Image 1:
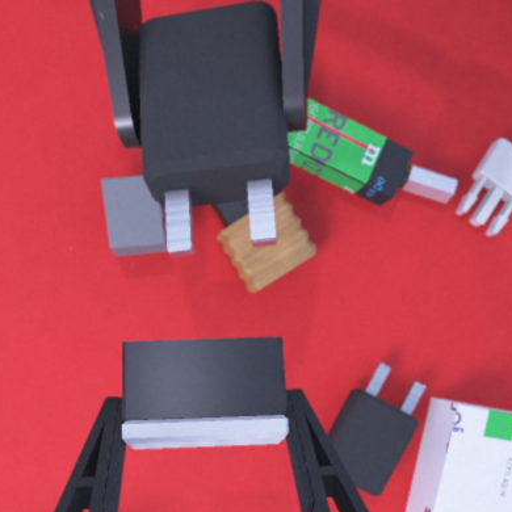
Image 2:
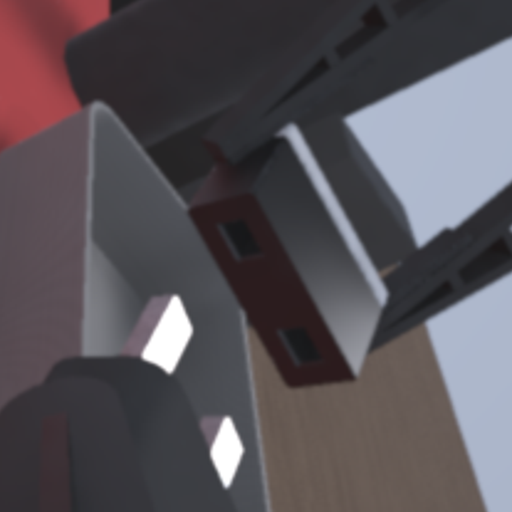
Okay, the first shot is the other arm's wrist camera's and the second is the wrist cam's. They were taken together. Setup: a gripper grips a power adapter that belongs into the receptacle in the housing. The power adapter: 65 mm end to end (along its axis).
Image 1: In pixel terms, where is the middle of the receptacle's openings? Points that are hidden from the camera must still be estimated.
(203, 347)

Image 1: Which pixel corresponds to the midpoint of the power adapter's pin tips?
(222, 248)

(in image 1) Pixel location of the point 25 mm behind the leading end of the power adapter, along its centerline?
(216, 162)

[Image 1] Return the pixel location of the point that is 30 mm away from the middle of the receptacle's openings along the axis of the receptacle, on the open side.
(199, 237)

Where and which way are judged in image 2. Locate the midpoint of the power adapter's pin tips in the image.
(198, 372)

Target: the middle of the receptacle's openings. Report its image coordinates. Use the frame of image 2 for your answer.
(271, 293)

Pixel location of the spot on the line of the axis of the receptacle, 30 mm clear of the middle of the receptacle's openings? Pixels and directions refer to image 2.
(210, 417)

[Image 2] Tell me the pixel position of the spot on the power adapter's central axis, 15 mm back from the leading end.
(164, 444)

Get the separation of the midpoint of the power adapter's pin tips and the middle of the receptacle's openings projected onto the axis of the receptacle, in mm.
26.8

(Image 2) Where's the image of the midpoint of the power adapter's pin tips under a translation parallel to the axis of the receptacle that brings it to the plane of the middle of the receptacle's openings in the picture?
(254, 265)

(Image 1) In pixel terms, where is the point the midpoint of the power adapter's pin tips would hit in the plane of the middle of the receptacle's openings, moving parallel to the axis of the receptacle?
(226, 347)

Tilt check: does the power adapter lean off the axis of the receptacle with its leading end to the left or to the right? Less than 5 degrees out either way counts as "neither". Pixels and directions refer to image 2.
neither

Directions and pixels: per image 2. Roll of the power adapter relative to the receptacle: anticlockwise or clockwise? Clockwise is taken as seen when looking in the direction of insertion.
Clockwise

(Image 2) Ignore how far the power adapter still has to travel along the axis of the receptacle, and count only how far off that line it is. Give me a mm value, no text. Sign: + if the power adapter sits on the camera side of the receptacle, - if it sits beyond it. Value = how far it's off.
3.7

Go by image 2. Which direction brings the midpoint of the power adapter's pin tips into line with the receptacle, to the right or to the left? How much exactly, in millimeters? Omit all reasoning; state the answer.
4.5 mm right

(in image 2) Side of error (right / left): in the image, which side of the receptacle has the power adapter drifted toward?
Left

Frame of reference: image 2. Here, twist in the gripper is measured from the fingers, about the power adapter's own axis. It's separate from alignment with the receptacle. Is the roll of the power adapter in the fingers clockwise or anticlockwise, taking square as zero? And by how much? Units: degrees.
6 degrees anticlockwise

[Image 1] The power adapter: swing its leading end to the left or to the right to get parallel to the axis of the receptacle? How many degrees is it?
1 degree left
